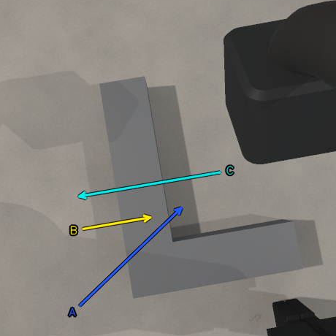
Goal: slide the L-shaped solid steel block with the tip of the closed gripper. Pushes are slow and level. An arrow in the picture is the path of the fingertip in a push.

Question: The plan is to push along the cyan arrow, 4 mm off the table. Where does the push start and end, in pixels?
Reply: From (219, 172) to (79, 196)

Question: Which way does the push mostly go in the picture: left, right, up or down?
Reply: left

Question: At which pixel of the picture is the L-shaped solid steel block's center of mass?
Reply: (174, 209)

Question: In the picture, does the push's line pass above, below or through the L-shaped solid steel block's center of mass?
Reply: Above it

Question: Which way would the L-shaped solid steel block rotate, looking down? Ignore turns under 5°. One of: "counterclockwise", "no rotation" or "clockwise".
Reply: counterclockwise
